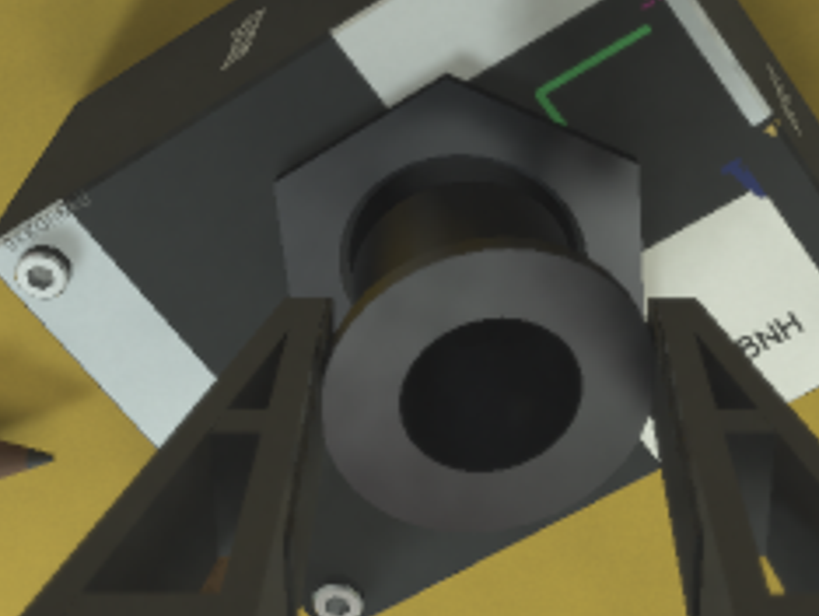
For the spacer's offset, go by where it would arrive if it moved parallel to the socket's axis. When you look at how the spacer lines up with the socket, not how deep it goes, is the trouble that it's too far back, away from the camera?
No

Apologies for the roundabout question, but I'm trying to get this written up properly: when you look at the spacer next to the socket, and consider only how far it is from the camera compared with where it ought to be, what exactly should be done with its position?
Move it farther from the camera

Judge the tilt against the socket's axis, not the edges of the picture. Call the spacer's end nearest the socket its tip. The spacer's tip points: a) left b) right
a

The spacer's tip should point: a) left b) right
b

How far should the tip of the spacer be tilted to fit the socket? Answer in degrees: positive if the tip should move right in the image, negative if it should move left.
+10.4°
